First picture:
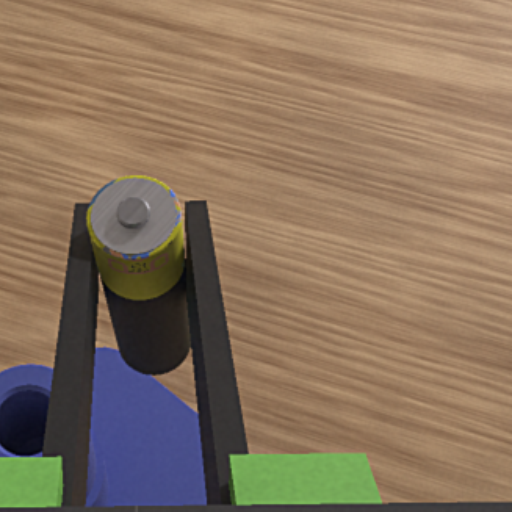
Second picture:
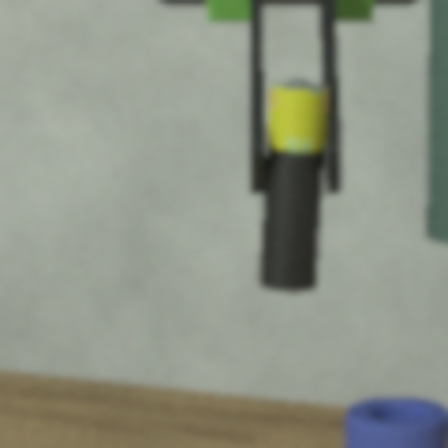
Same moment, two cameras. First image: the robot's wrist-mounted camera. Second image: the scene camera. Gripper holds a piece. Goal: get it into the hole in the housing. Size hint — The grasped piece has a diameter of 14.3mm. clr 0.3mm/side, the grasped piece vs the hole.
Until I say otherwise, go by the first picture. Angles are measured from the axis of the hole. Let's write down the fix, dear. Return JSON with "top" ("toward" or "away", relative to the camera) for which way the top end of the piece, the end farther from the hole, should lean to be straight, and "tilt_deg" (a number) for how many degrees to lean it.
{"top": "away", "tilt_deg": 1.5}
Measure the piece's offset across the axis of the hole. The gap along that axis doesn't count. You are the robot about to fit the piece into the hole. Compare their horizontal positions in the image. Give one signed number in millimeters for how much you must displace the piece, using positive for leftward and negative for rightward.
+28.7 mm
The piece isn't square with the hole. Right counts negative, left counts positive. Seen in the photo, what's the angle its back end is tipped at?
3.3°
